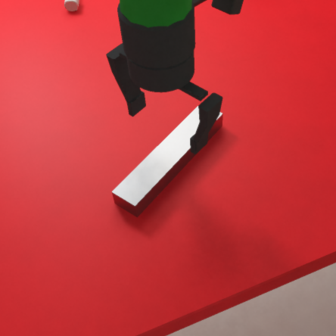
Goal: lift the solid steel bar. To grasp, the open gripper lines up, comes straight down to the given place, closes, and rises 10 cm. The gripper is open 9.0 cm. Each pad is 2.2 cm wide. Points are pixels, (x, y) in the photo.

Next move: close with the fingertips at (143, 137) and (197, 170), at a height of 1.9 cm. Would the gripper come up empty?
No
